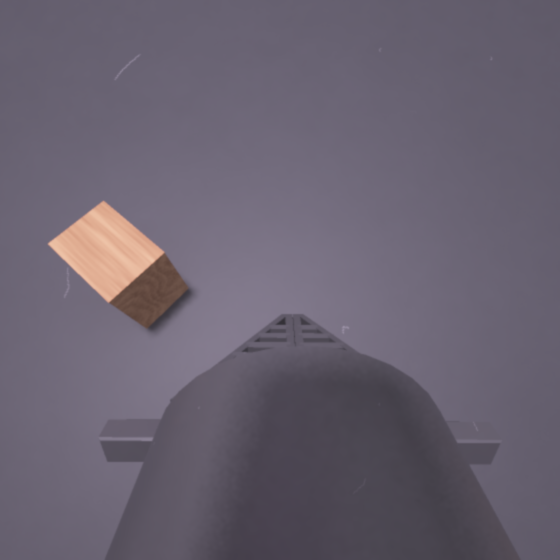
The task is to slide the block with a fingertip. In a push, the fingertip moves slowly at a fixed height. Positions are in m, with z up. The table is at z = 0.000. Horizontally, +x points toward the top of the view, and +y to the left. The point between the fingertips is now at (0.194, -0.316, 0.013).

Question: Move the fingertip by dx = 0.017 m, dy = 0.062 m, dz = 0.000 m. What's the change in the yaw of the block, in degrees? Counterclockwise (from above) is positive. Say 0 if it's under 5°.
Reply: 0
